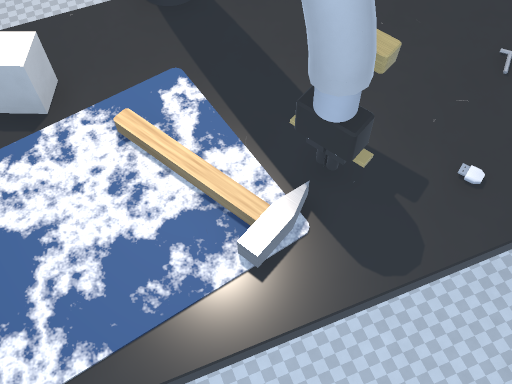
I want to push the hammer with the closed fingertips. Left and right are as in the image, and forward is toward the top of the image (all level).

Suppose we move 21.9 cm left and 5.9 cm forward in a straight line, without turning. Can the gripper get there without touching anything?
No.
